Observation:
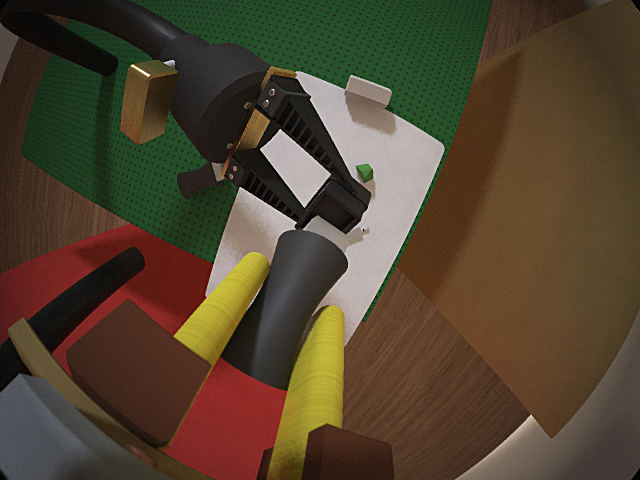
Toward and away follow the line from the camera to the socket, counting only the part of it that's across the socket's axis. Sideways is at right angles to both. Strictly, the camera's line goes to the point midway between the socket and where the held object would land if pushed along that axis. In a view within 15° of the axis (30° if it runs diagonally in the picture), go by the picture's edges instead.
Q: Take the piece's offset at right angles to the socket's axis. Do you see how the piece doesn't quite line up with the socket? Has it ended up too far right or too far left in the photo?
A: It's ended up too far right.

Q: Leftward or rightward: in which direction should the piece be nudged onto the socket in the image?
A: Leftward

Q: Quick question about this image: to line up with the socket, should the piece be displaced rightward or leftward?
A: It should be displaced leftward.

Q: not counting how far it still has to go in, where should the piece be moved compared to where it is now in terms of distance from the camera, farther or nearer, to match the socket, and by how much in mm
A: farther, 7.6 mm

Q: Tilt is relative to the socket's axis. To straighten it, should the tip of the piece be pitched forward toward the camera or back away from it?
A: The tip should be pitched back away from the camera.
